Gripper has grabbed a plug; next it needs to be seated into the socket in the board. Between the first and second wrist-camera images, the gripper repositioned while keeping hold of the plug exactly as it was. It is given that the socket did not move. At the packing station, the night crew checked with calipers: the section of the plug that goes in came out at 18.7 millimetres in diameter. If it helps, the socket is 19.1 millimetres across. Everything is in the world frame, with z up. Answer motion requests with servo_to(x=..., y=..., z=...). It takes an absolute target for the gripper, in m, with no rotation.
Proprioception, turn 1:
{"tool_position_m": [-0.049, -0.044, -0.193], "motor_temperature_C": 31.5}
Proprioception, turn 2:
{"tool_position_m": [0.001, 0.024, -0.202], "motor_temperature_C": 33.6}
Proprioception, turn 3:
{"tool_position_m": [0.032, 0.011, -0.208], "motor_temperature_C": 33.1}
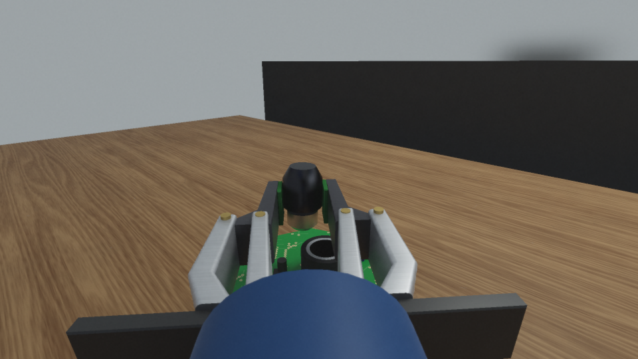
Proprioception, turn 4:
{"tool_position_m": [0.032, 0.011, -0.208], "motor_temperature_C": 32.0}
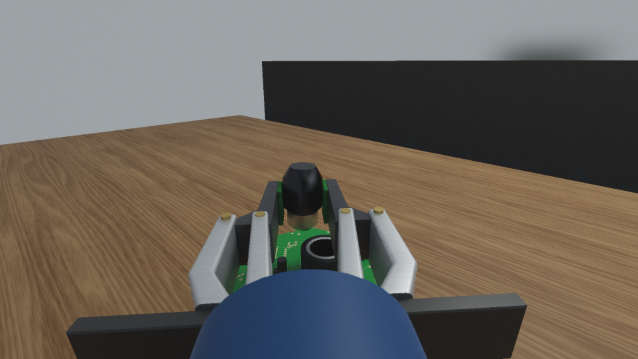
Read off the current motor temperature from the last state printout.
32.0 C

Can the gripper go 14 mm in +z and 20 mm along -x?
servo_to(x=0.012, y=0.011, z=-0.194)
